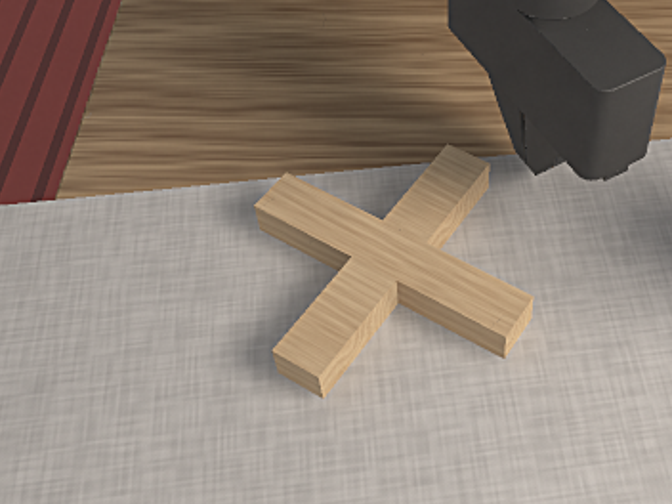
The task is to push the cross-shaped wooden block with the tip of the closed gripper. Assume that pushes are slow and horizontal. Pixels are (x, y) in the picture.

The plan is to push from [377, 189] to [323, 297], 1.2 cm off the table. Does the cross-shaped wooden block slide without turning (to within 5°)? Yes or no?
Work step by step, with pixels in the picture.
In the picture, it goes mostly down.
The center of mass is at [390, 261].
The push's line passes left of the center of mass.
Pushing down, left of the center of mass, turns it counterclockwise.
Answer: No
